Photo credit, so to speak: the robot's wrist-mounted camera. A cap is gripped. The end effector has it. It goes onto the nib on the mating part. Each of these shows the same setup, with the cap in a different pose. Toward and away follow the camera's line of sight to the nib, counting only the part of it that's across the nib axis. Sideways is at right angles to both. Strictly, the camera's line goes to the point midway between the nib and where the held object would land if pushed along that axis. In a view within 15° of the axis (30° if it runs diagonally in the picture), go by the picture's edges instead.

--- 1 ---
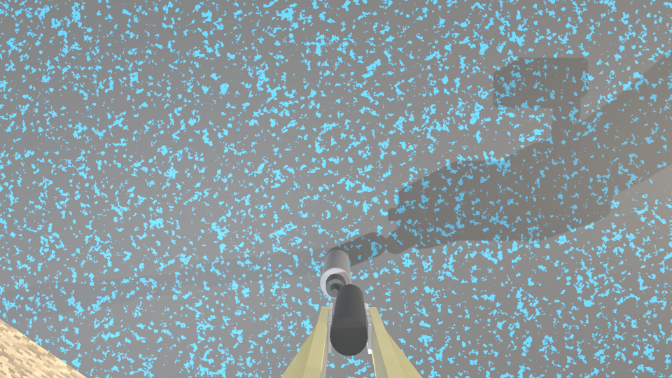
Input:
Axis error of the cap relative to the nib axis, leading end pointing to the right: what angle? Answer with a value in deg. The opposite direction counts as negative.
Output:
+2.6

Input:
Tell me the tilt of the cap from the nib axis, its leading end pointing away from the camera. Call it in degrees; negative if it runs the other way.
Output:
+3.6

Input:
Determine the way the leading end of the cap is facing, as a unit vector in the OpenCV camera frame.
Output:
[0.07, 0.05, 1.00]

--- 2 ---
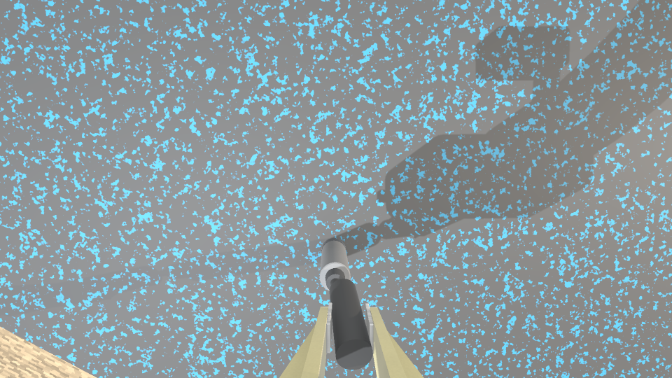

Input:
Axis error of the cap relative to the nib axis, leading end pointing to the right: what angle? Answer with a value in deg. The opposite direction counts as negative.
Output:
-3.0

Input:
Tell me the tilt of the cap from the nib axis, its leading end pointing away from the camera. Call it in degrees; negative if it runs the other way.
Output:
-8.4

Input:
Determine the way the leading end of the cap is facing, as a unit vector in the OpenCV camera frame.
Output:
[-0.09, -0.24, 0.97]

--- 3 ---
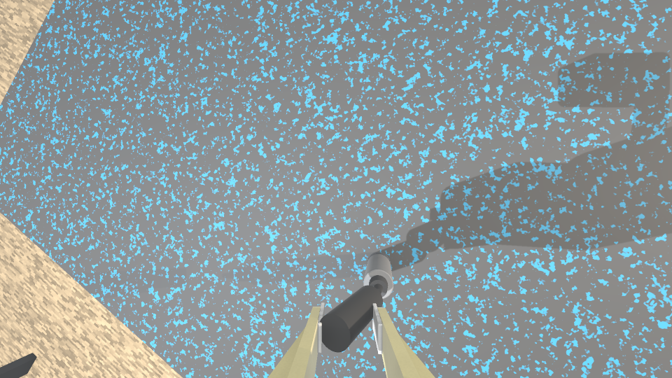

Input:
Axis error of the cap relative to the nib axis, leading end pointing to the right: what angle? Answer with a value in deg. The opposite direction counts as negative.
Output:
+18.7

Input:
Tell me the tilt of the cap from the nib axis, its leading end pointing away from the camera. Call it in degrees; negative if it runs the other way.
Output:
+0.3

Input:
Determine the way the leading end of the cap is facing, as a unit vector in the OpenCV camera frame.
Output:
[0.48, 0.04, 0.88]

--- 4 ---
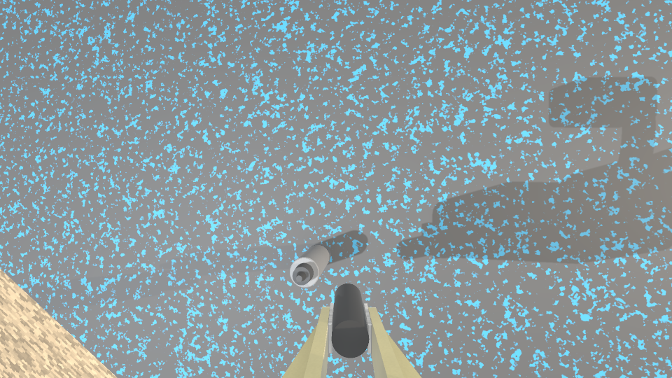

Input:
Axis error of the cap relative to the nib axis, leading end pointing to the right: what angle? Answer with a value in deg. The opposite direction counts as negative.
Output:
-5.7

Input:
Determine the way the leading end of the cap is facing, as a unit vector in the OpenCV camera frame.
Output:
[0.02, 0.01, 1.00]

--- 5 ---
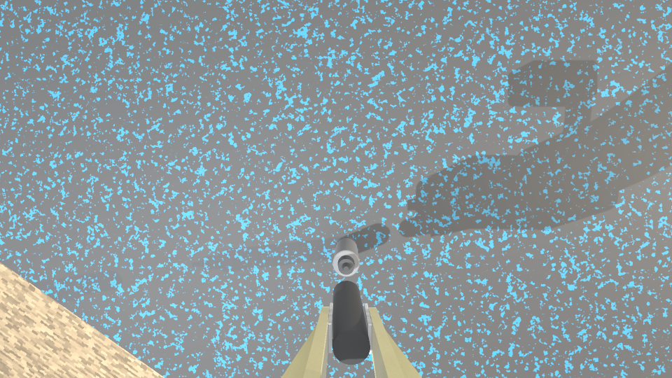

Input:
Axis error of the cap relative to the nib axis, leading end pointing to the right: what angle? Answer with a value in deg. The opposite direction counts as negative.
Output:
-2.9

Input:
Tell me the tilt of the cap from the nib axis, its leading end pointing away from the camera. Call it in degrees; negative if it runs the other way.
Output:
-6.5

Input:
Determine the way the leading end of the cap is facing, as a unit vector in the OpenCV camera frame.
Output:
[-0.01, -0.12, 0.99]

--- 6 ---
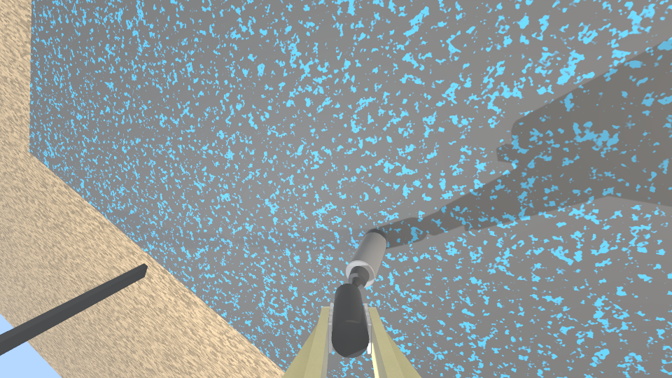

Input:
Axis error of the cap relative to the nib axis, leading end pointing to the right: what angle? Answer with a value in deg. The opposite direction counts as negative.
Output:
-11.1

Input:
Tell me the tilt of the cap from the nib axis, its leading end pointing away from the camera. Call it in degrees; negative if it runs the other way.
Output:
+21.2

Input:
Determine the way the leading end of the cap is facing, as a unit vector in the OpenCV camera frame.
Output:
[0.02, 0.01, 1.00]

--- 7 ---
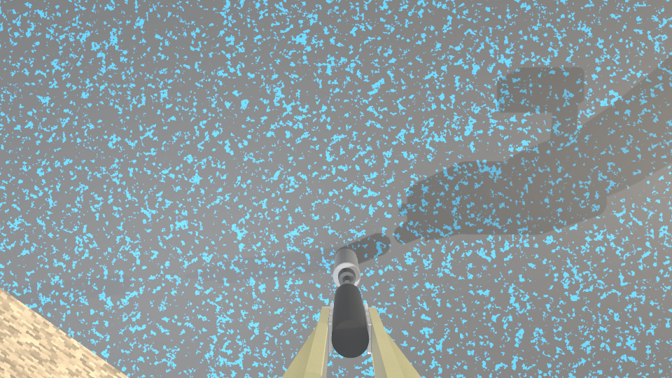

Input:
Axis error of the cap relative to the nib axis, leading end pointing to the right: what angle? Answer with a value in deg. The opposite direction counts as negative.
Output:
0.0

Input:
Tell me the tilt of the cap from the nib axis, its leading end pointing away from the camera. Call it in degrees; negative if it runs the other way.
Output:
0.0

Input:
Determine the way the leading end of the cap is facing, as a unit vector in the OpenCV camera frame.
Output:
[0.02, 0.01, 1.00]

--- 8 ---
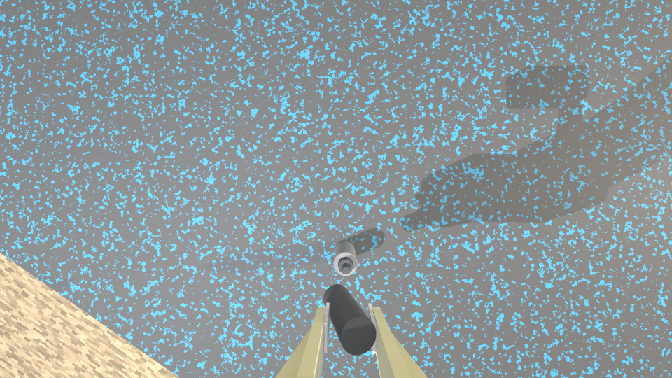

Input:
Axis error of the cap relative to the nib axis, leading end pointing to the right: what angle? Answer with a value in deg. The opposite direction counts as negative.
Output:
-13.8

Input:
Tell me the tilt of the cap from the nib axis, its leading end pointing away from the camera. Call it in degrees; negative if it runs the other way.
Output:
+1.9

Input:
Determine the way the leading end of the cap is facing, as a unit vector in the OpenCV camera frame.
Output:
[-0.21, 0.04, 0.98]
